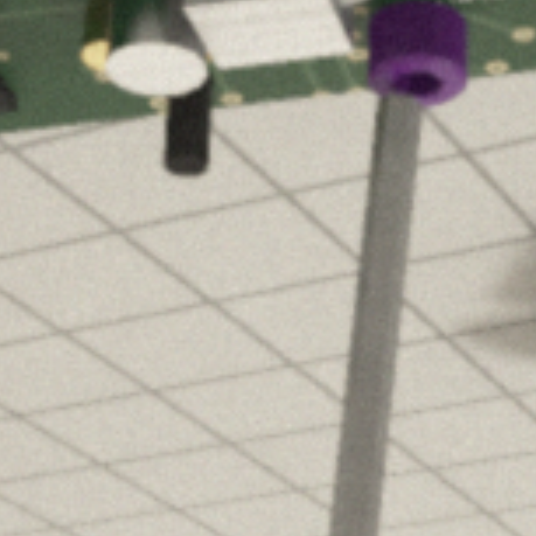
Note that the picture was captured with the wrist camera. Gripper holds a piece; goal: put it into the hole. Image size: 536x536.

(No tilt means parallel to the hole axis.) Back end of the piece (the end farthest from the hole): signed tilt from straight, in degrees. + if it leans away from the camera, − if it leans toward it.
9°
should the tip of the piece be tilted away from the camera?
yes
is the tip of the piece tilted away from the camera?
no
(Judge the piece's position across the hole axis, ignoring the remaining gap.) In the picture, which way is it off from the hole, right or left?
left
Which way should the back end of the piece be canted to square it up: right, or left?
It should be canted right.
